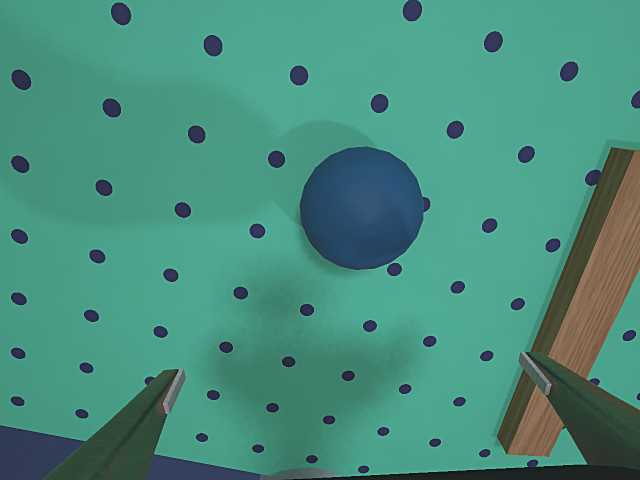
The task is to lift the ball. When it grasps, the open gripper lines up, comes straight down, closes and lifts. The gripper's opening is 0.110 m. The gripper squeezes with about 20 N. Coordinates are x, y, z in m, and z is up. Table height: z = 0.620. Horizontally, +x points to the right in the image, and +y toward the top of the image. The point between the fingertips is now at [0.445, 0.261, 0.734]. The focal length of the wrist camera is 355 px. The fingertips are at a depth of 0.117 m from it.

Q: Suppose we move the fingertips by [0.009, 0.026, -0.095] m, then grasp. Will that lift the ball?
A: Yes.

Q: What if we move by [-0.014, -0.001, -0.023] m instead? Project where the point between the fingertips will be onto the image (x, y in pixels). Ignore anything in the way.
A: [309, 326]

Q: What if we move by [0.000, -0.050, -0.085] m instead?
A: [333, 333]
